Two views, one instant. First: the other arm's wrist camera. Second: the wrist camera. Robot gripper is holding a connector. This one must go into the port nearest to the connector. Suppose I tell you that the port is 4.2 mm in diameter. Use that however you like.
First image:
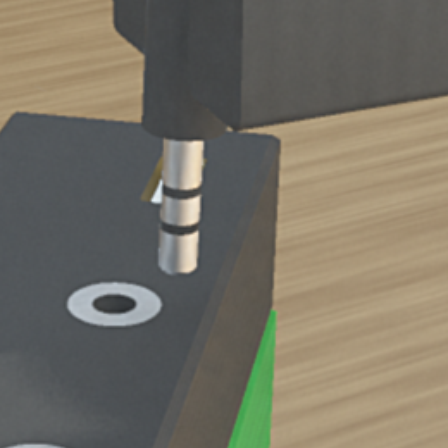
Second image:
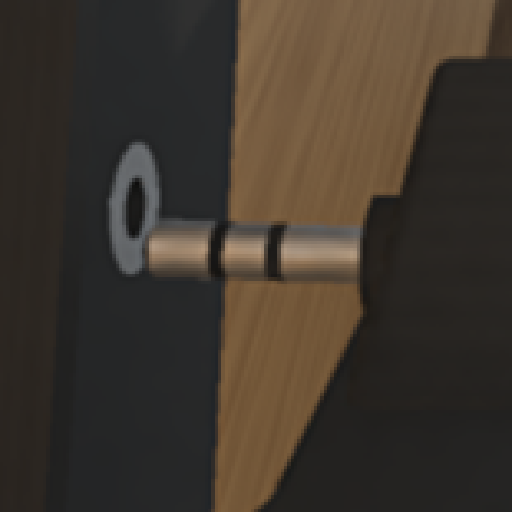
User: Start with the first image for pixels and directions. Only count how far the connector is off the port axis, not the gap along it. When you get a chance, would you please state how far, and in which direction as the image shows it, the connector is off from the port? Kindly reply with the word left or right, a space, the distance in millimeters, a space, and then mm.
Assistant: right 5.7 mm

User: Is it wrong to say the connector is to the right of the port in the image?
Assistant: No

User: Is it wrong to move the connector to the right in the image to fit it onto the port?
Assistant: Yes

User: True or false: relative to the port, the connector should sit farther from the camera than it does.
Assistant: False

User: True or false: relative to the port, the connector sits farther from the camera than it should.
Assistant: True
